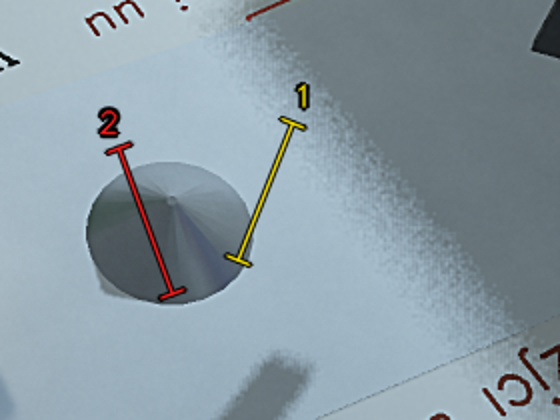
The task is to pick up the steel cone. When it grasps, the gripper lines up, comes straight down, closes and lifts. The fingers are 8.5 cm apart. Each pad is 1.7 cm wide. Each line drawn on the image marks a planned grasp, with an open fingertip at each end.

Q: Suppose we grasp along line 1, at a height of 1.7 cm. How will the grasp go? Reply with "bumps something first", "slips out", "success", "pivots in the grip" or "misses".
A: misses
